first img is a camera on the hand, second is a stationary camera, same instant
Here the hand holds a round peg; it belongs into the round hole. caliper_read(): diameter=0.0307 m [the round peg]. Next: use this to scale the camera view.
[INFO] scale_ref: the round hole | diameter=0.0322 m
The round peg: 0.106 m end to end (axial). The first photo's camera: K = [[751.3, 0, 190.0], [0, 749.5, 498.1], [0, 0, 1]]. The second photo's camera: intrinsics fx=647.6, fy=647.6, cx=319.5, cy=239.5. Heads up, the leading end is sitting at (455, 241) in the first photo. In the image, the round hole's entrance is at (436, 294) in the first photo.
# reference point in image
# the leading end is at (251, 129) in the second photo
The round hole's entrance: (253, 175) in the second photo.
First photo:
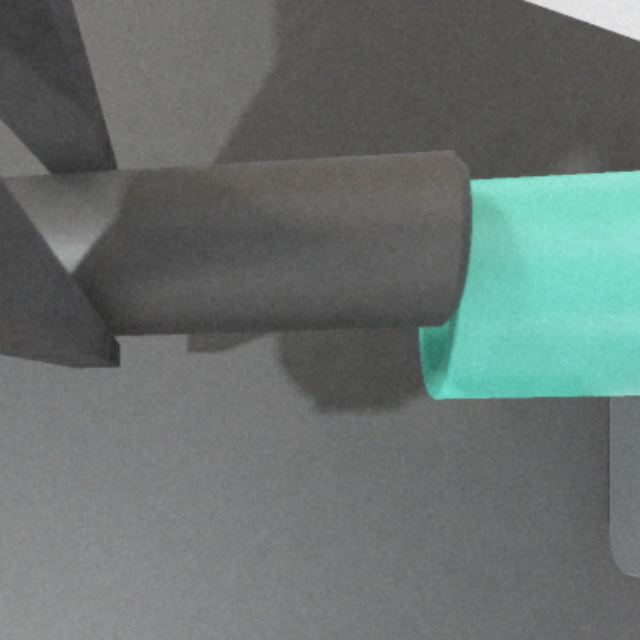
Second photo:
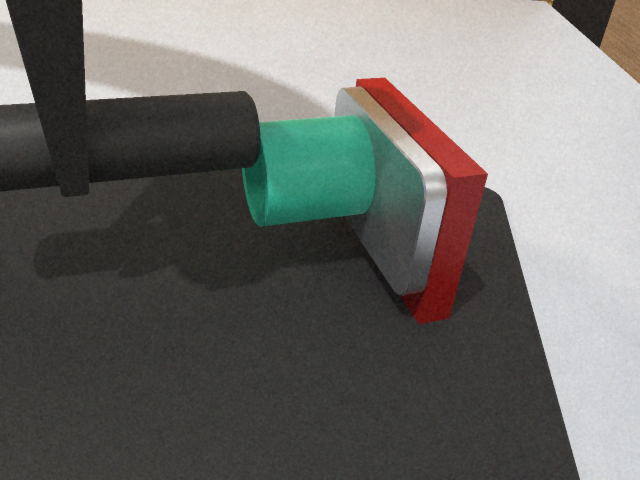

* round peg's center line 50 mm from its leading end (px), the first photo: (185, 253)
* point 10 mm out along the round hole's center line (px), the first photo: (386, 295)
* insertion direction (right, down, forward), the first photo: [0.99, 0.00, -0.13]
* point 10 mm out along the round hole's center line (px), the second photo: (230, 177)
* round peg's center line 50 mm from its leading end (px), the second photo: (124, 139)
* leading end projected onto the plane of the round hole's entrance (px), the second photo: (252, 129)
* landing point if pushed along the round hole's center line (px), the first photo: (456, 241)
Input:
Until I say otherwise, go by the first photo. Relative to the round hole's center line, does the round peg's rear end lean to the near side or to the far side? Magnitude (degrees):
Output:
0°
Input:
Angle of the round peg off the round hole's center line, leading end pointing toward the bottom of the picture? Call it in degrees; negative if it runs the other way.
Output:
0
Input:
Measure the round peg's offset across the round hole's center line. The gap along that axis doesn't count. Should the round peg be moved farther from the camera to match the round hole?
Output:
Yes
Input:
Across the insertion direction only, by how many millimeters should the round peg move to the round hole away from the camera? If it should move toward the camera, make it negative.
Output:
+16.8 mm
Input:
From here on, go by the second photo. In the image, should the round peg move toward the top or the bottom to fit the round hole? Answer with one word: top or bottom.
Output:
bottom
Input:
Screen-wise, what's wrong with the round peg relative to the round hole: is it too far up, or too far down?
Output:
It's too far up on the screen.
